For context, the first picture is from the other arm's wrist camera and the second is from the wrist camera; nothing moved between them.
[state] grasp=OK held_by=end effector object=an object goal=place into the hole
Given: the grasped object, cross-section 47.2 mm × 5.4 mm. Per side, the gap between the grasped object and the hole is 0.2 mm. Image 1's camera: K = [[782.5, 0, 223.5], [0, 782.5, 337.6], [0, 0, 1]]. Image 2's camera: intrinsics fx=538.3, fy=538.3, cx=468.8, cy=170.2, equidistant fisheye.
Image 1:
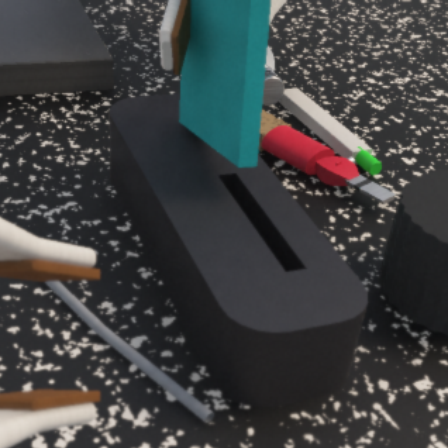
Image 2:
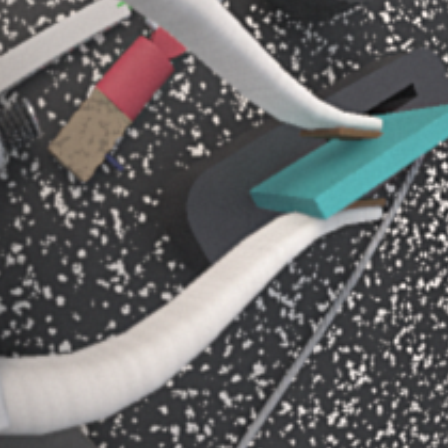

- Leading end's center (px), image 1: (215, 143)
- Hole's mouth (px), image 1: (258, 218)
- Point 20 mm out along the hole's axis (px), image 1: (268, 149)
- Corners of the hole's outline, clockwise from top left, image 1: (217, 175), (236, 173), (306, 268), (285, 272)
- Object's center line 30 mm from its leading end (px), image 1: (221, 32)
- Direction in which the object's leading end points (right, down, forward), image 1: [-0.06, 0.87, 0.49]
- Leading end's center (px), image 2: (316, 159)
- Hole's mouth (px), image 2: (375, 114)
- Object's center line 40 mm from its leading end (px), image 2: (384, 156)
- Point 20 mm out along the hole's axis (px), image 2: (416, 107)
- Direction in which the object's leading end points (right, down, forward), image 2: [-0.65, 0.00, 0.76]
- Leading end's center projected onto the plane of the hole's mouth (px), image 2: (307, 160)
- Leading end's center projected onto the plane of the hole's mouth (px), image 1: (213, 158)

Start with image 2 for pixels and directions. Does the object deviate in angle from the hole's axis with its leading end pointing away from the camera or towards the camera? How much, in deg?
Away, 11.6°

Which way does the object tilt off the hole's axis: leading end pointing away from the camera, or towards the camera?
Away

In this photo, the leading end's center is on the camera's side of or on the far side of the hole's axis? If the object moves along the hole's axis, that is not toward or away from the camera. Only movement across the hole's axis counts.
Camera's side

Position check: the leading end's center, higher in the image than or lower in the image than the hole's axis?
Lower

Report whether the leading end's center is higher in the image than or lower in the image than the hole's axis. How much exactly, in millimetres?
Lower, 11.5 mm

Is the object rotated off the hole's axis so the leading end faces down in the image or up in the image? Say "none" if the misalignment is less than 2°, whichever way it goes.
none

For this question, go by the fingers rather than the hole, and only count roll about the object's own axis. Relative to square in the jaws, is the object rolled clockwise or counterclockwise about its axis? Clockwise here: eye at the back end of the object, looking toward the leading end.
Counterclockwise

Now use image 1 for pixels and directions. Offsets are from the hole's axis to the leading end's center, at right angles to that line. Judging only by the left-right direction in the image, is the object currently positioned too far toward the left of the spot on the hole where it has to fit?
Yes

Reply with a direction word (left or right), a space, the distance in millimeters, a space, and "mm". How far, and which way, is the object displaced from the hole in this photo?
left 14.2 mm

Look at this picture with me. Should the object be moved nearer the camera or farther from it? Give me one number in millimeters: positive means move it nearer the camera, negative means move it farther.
+30.2 mm

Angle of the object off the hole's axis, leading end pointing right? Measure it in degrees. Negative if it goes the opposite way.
1.9

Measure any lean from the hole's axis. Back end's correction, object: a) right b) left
a

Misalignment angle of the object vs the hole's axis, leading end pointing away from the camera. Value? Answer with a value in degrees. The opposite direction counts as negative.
-11.5

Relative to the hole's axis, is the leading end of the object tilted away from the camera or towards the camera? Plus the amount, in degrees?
Towards, 11.5°
